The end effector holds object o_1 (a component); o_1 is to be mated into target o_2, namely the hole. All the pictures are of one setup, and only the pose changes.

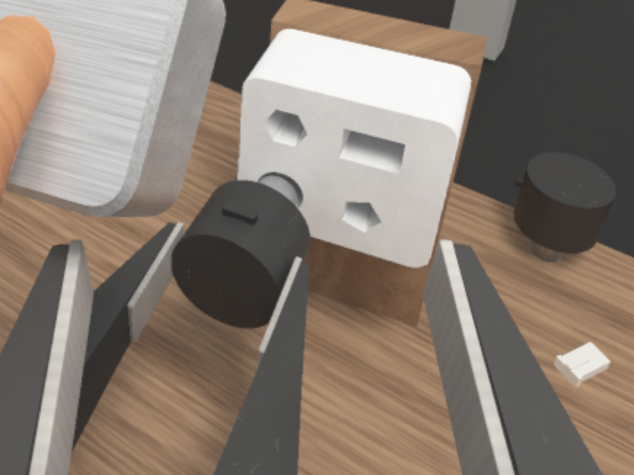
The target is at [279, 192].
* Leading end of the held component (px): [277, 192]

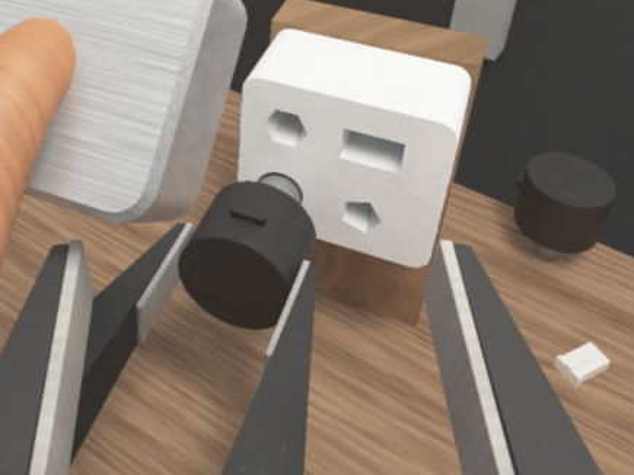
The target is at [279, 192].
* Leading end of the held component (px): [279, 192]

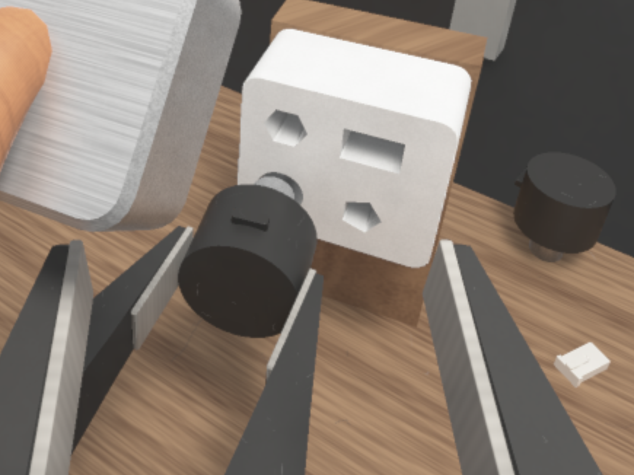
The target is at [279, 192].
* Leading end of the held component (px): [273, 193]

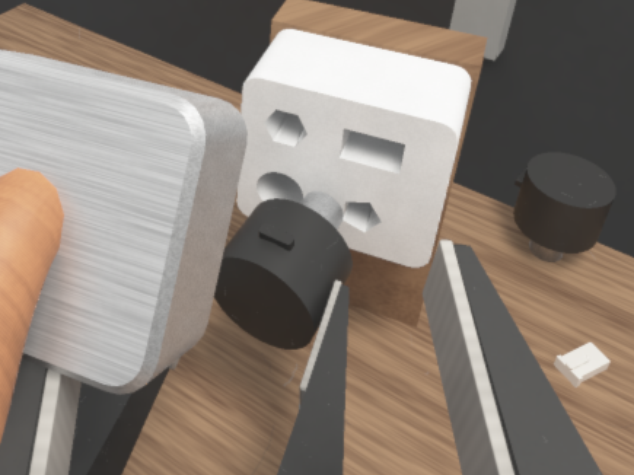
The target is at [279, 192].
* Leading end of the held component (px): [324, 207]

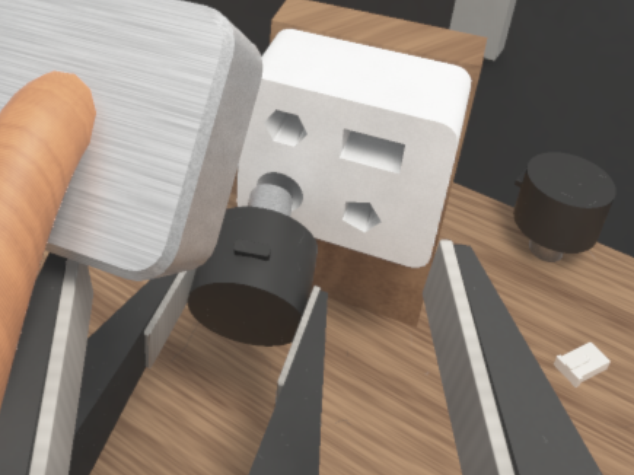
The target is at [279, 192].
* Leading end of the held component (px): [271, 197]

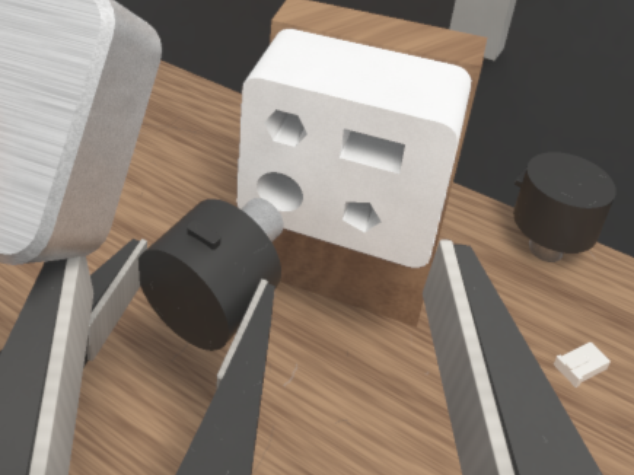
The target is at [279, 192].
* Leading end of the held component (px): [266, 215]
